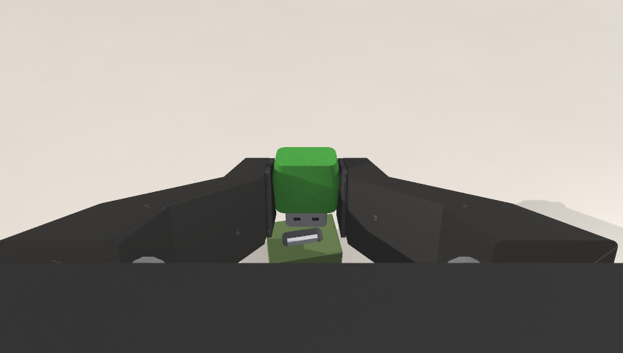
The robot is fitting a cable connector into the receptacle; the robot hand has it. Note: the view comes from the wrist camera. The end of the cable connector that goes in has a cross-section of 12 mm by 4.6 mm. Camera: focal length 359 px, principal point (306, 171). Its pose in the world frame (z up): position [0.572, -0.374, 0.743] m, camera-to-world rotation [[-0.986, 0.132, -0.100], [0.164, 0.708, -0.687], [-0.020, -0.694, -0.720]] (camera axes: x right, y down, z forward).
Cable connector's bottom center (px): (306, 220)
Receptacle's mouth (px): (302, 236)
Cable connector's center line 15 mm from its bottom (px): (306, 187)
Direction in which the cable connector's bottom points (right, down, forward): [0.00, 0.69, 0.73]
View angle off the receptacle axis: 34°
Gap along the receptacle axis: 8 mm
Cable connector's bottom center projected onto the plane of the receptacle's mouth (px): (306, 235)
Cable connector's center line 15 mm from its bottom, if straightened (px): (305, 187)
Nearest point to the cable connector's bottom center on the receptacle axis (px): (301, 221)
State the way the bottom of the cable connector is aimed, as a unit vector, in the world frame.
[0.02, -0.01, -1.00]
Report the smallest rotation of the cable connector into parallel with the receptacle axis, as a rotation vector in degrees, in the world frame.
[1, 1, 0]
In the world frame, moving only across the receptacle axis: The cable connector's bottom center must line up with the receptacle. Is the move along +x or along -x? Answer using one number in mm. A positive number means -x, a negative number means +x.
-1
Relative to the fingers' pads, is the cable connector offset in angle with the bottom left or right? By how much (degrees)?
0°
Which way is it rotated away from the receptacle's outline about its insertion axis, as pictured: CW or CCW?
CW
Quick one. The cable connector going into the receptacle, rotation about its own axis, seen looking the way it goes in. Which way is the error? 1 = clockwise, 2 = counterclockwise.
1
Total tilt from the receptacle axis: 1°
